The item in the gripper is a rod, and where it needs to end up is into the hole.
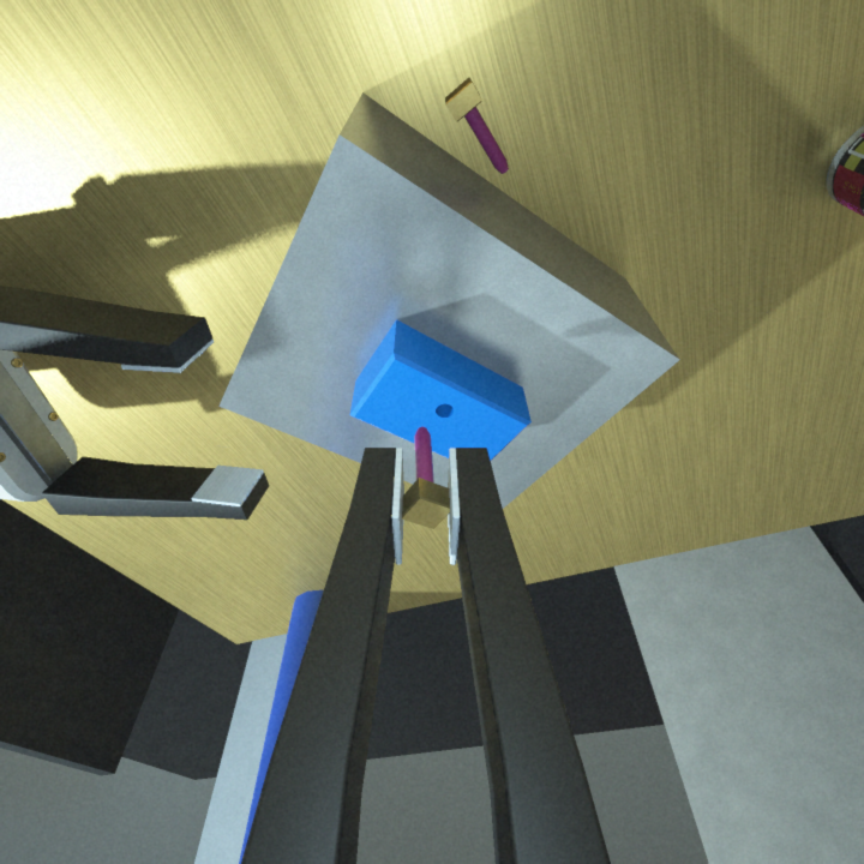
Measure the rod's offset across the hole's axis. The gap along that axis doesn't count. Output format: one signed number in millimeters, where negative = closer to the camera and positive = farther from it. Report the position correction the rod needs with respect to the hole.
2.5

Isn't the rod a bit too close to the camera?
Yes

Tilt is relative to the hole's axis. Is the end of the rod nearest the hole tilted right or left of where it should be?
left

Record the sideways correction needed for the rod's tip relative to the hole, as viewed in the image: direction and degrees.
Right, 2.4°

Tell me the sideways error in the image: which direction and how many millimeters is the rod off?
Left, 8.5 mm

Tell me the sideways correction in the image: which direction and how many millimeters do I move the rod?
Right, 8.5 mm
